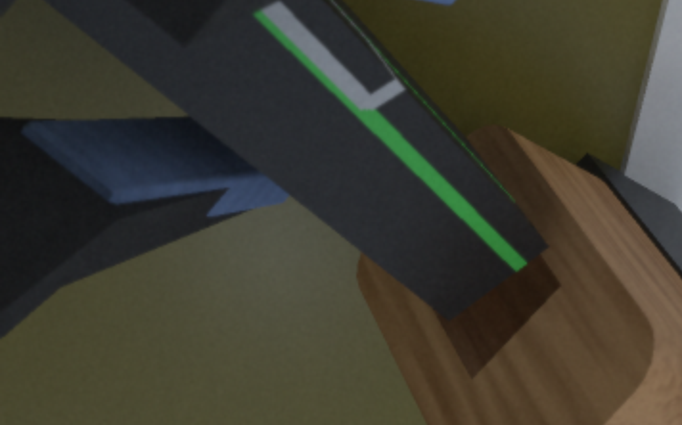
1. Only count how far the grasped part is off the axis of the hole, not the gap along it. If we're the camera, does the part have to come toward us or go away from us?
toward us
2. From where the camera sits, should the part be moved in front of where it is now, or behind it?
in front
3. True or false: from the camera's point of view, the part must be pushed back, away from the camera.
False
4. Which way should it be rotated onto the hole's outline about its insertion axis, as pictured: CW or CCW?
CW
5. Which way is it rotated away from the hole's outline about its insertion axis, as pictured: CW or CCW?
CCW
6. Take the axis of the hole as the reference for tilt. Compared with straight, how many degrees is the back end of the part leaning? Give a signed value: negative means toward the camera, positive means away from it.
-7°
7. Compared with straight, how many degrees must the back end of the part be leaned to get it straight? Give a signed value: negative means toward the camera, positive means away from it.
+7°
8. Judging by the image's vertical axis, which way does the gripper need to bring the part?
Down
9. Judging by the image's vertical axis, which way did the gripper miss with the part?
Up
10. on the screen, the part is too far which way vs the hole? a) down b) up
b
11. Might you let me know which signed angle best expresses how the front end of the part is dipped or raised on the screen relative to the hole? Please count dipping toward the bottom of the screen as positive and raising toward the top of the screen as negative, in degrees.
+16°
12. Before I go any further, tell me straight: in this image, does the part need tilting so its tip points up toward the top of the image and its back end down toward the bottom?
Yes
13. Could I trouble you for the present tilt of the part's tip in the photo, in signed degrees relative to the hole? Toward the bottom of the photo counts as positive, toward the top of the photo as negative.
+16°
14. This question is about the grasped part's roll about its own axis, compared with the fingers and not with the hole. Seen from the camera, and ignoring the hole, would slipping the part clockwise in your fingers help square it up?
Yes
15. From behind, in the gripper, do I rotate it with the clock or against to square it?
with
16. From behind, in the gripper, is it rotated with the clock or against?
against
